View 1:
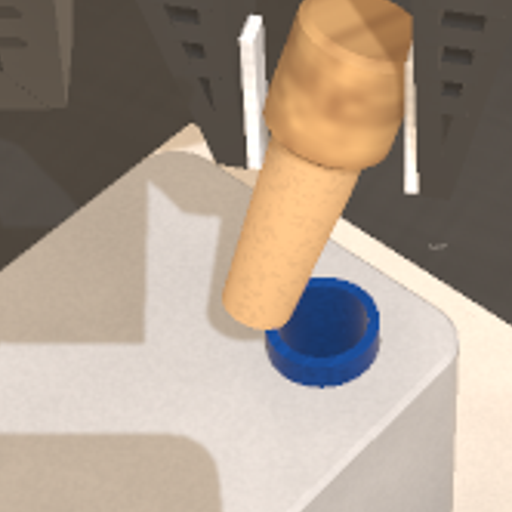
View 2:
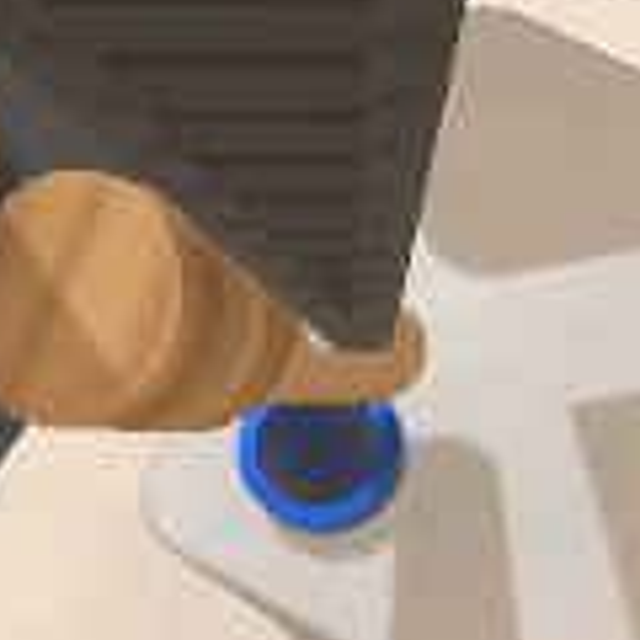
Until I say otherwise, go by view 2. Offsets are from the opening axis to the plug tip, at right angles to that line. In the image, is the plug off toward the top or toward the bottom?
Top

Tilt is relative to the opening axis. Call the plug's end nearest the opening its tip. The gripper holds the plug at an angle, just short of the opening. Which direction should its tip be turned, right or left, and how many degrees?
Left, 16 degrees

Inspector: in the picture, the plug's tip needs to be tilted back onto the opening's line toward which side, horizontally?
Left

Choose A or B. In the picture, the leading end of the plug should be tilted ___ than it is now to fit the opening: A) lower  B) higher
A

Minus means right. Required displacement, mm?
7 mm
